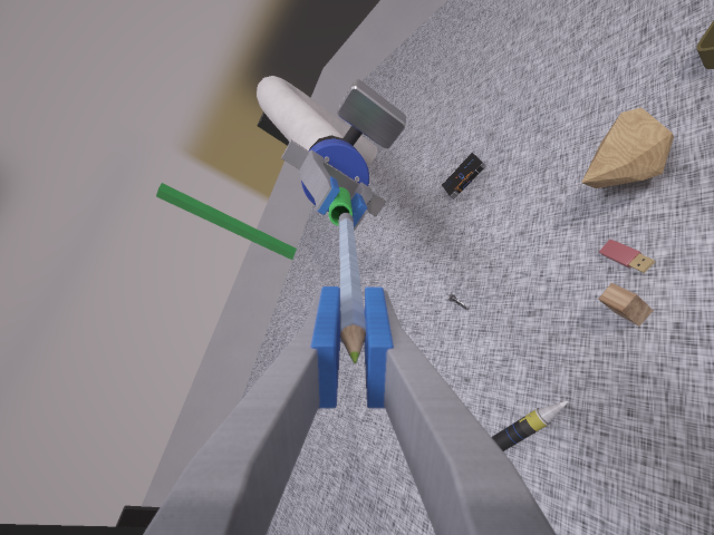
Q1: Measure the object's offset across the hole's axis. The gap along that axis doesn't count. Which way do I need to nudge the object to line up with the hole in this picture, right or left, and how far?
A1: Left, 3 mm
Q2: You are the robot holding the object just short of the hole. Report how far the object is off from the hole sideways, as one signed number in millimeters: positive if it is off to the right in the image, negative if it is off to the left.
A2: +3 mm
